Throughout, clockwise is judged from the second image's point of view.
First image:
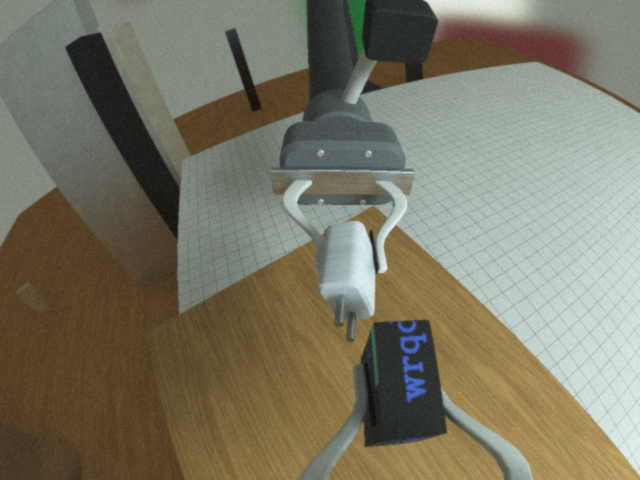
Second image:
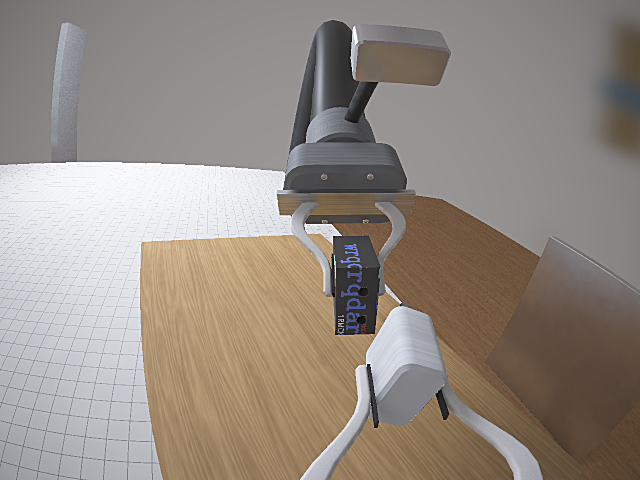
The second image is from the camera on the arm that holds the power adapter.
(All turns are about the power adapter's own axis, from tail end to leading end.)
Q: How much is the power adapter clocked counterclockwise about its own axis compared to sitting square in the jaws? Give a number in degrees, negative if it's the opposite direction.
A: -21
